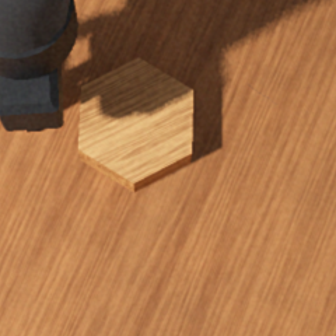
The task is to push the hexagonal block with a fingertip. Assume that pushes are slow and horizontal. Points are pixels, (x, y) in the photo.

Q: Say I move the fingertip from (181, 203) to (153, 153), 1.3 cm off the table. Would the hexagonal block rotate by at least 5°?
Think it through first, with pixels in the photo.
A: In the photo, it goes mostly up.
The center of mass is at (136, 125).
The push's line passes through the center of mass.
Pushing up, through the center of mass, slides it with almost no turn.
Answer: No
